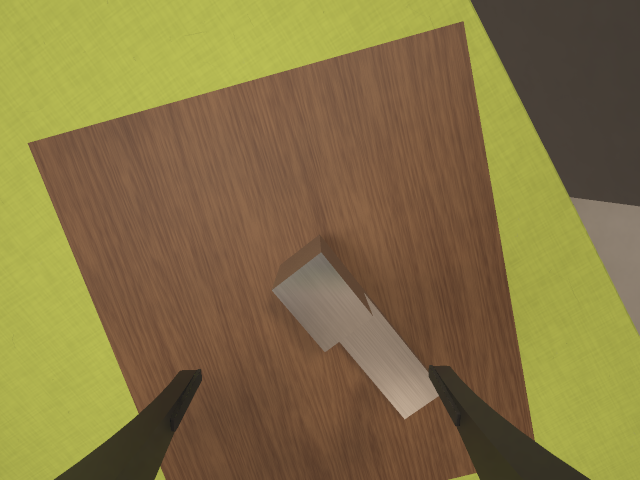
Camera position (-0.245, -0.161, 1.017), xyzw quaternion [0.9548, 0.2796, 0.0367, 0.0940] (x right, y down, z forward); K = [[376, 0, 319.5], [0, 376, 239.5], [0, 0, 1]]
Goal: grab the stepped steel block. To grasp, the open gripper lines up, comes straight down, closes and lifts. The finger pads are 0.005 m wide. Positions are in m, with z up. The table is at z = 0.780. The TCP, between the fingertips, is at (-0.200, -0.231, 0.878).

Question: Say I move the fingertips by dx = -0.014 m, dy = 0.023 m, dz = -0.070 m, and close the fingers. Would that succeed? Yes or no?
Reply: No

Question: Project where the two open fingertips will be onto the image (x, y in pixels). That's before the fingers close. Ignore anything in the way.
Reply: (235, 263) and (395, 261)

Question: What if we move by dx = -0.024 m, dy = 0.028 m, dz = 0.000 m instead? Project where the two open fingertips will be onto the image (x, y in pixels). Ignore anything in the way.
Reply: (182, 288) and (420, 285)

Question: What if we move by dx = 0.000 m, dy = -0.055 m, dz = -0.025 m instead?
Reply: (161, 432) and (348, 428)

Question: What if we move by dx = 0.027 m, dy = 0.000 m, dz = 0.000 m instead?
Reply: (259, 405) and (480, 401)

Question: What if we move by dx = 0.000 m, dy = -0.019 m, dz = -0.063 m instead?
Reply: (217, 339) and (376, 337)

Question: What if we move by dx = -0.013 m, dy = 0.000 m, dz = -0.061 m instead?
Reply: (212, 302) and (376, 300)

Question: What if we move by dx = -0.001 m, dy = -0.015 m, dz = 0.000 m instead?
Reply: (182, 402) and (405, 398)

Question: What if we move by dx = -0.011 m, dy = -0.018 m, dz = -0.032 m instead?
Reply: (183, 355) and (369, 352)

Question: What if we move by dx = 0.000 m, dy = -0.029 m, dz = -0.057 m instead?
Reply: (206, 358) and (368, 355)
